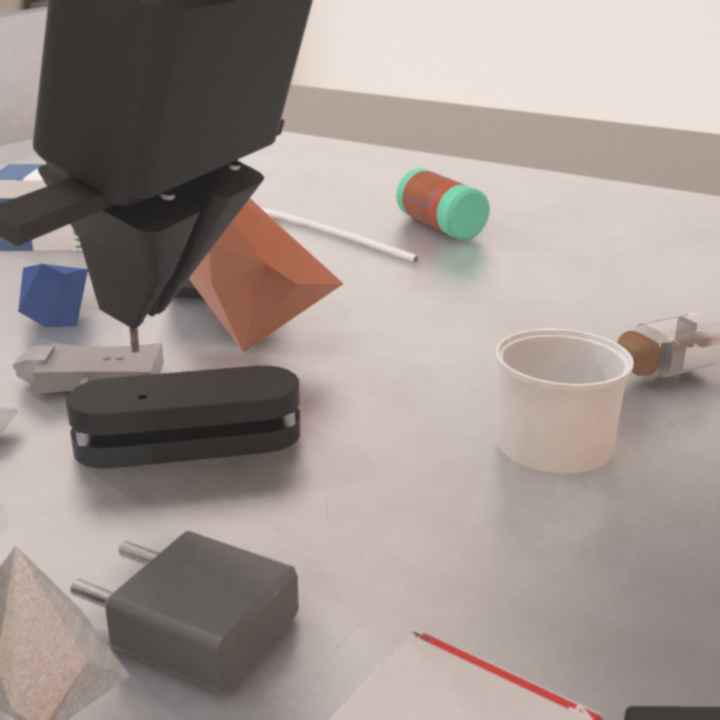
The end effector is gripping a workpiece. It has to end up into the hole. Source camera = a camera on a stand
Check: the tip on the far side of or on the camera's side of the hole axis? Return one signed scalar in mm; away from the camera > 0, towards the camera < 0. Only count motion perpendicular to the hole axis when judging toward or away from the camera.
0.7
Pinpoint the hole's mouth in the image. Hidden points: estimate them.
(142, 397)
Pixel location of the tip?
(135, 351)
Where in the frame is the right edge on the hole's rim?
(147, 396)
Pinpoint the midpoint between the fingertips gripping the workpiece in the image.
(131, 311)
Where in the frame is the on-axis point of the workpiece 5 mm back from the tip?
(134, 337)
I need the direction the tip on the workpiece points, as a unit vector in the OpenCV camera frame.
[-0.02, 0.92, 0.40]
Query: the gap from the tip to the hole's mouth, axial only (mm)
16.9 mm
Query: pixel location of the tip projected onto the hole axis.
(137, 351)
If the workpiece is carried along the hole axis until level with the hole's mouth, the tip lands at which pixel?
(140, 396)
